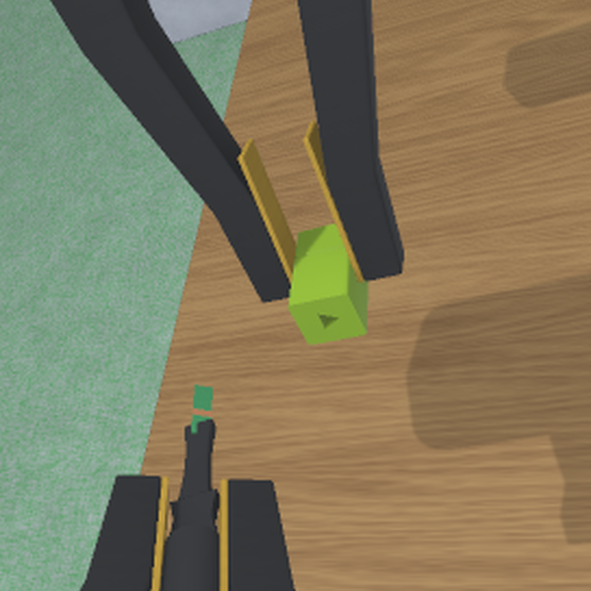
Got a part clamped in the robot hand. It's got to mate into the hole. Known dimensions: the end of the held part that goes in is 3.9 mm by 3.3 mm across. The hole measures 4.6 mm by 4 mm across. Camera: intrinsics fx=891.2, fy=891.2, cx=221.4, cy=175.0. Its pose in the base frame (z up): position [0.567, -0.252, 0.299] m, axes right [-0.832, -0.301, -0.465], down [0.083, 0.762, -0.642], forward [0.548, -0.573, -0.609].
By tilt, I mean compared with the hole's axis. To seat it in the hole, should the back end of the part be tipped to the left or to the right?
left

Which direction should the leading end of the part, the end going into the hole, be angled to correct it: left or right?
right

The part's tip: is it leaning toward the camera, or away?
away

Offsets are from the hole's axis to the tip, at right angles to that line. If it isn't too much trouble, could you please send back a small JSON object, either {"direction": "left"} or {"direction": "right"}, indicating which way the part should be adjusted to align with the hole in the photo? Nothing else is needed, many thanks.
{"direction": "right"}

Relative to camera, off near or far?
Far

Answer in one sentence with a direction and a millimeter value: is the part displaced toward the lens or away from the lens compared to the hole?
It is displaced 15 mm away from the lens.

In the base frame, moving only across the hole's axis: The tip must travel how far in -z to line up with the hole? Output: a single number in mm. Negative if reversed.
-1

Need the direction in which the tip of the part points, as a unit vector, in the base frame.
[0.47, -0.81, -0.35]

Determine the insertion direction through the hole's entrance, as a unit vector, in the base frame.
[0.24, -0.96, -0.15]

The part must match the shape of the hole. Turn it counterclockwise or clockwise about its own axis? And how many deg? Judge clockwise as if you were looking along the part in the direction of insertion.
Hard to tell from this view: somewhere between 23.0° clockwise and 17.0° counterclockwise. A closer look or another angle would help.

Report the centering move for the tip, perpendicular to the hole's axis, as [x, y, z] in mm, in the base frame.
[-26.9, -7.0, 1.0]

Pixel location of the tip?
[203, 390]

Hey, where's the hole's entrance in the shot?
[327, 320]

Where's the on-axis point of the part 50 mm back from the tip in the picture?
[190, 574]

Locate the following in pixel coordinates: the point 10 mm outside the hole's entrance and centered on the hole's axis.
[324, 357]

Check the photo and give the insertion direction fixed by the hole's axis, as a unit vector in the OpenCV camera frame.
[0.15, -0.62, 0.77]

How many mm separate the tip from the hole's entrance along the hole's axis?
11 mm

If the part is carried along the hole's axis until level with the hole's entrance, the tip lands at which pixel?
[211, 349]

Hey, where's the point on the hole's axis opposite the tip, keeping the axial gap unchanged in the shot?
[323, 362]
